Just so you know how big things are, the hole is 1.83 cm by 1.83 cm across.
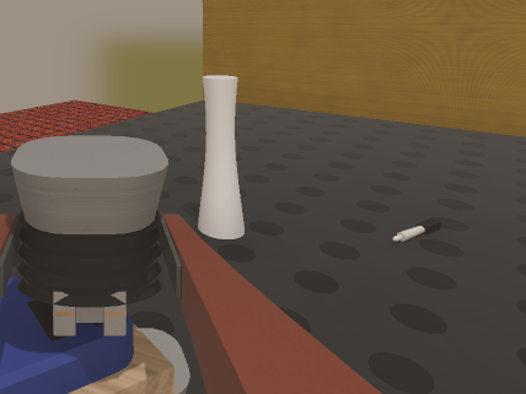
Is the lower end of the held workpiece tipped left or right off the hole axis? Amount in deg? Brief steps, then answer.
Lower end at [89, 314]
30 mm back along its center line: [89, 199]
If it were straight, that would be at [88, 200]
The difference has a component of 1.0 px right
At about 3.82 px/mm, that's 1.0 / 3.82 = 0.3 mm
Its rear end leans asin(0.3 / 30) = 1° that way, so its lower end points left
=> Left, 1°
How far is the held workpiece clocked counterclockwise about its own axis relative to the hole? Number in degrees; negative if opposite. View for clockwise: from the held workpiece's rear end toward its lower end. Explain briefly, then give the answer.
Across its lower end, its midline runs from [57, 314] to [121, 314]
Matched to the hole, that would run from [60, 323] to [117, 304]
So it's rolled about 28° clockwise
=> -28
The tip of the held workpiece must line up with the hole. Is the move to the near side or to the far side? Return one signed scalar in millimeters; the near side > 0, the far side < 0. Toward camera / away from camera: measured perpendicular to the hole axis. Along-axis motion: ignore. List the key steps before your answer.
Lower end at [89, 314], hole at [69, 310]
Gap along the axis ≈ 3.2 mm
Pushed straight in, it lands at [89, 326]
Its miss has a component of 16.0 px to the near side
Scale that way ≈ 2.41 px/mm
Offset = 16.0 / 2.41 = 6.6 mm
=> -6.6
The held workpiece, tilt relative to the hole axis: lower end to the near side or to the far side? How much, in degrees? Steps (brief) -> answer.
If it were straight, the held workpiece would be seen about 57° from end-on
It's seen about 58° from end-on
Its rear end leans 58 - 57 = 1° to the far side, so its lower end points to the near side
=> Near side, 1°
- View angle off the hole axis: 58°
